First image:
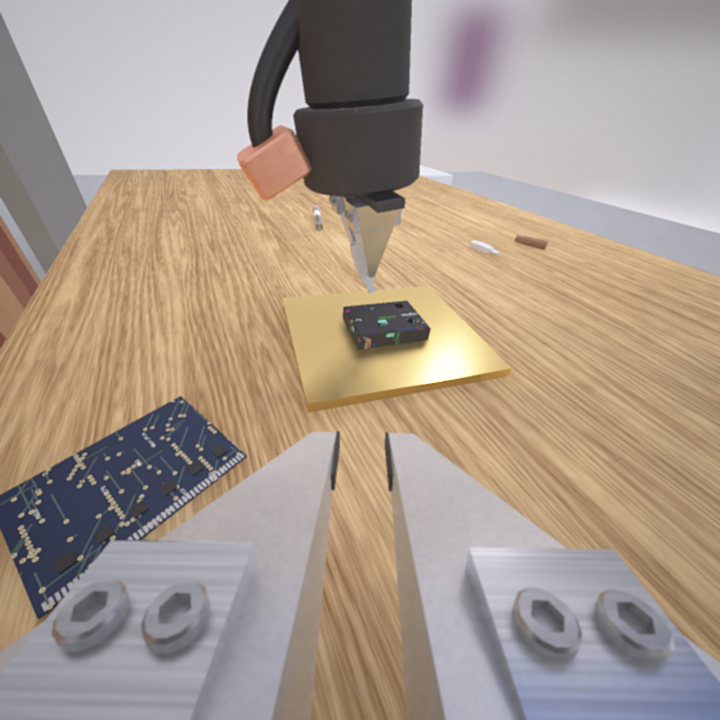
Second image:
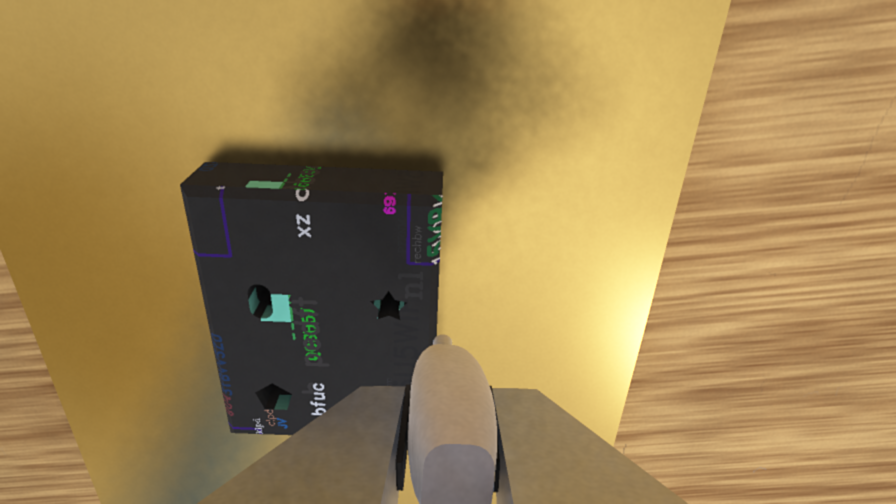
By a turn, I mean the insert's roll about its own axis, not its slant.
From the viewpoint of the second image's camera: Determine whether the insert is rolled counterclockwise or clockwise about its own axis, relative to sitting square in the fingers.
clockwise
